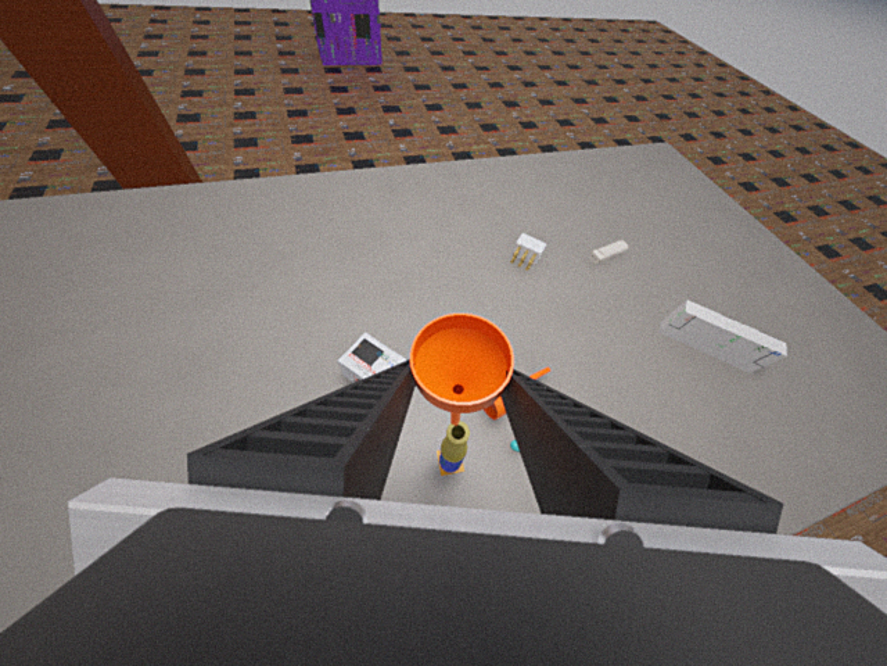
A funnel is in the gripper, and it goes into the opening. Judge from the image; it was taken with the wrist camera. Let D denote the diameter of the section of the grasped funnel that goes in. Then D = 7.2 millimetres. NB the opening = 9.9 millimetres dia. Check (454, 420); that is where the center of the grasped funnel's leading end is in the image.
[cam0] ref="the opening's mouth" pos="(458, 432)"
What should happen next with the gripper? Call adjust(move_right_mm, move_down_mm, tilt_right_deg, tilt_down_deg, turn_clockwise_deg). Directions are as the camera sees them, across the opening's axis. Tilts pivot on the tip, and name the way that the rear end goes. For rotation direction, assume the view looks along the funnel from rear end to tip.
adjust(3.5, 1.1, 1, 2, 0)
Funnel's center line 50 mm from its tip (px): (458, 388)
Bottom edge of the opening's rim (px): (458, 439)
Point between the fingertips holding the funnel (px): (458, 375)
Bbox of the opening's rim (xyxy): [450, 424, 465, 439]
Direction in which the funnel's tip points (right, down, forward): [0.00, 0.54, 0.84]
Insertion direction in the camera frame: [-0.03, 0.51, 0.86]
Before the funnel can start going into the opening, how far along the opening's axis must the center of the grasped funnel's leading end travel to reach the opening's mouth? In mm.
Unclear from nearly end-on: roughly 8 to 32 mm. A look from the side would help.
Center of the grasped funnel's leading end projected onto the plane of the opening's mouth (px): (452, 430)
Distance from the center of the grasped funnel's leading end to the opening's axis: 3.7 mm
